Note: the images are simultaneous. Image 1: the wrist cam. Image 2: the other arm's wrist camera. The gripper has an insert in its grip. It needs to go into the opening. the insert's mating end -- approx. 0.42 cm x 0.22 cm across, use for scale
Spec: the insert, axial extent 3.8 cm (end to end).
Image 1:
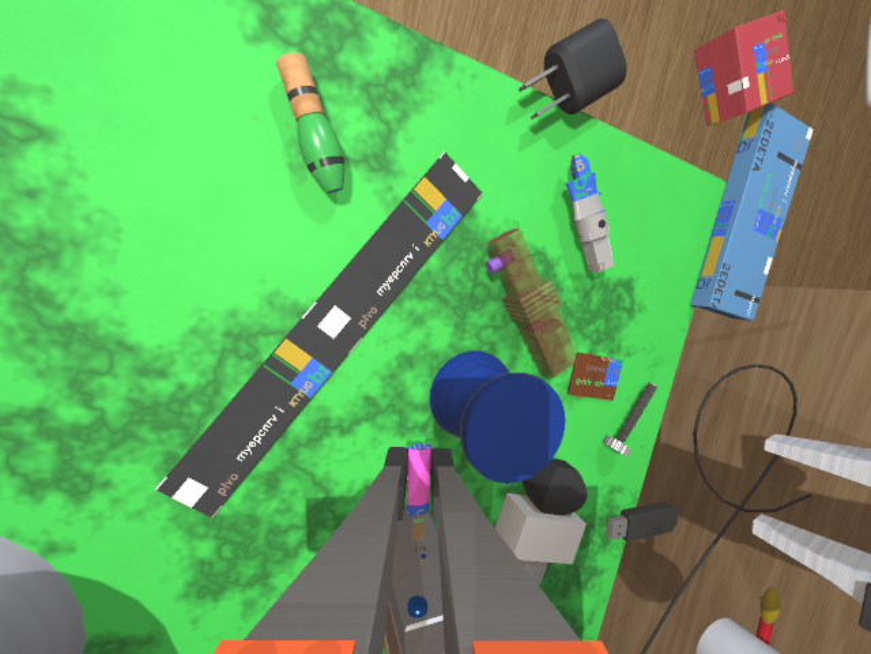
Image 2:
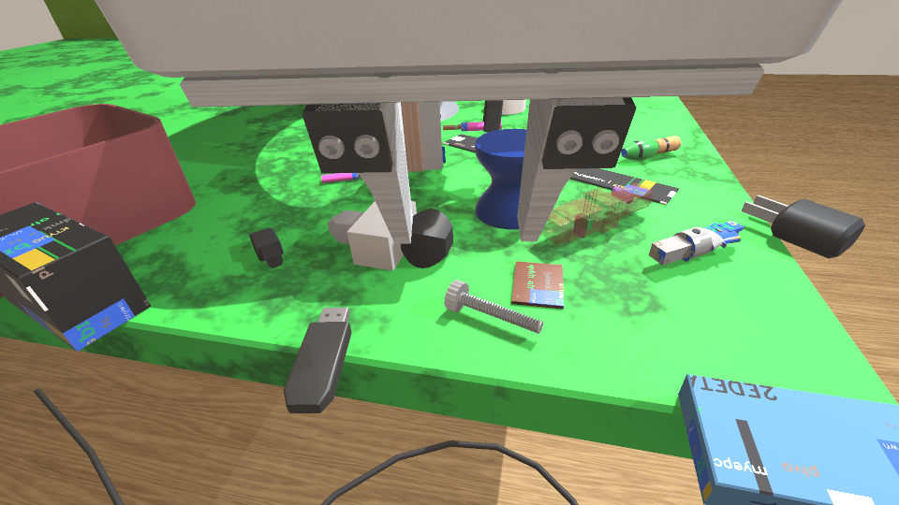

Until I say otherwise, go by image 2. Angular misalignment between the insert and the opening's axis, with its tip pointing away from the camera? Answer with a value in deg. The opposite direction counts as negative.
2
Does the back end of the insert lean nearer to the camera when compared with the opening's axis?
yes
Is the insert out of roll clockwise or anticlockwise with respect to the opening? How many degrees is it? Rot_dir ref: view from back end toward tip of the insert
Can't tell exactly from this view: somewhere between 12° clockwise and 23° anticlockwise. I'd look again from closer, or from another side.
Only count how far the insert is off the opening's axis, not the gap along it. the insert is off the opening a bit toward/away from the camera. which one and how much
away, 1.6 mm
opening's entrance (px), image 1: (420, 548)
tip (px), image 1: (416, 539)
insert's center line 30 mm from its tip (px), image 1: (419, 467)
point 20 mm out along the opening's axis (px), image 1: (419, 500)
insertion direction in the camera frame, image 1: [0.01, 0.99, 0.16]
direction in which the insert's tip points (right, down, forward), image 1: [-0.03, 0.99, 0.16]
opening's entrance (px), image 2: (440, 122)
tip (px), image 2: (443, 128)
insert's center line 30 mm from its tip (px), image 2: (488, 125)
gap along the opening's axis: 1.4 mm
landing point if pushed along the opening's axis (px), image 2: (441, 128)
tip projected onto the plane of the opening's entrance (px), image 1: (417, 542)
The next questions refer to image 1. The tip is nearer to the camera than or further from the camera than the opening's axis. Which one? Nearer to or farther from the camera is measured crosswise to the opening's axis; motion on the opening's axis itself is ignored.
further
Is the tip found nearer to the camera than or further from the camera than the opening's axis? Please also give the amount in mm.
further, 3.6 mm
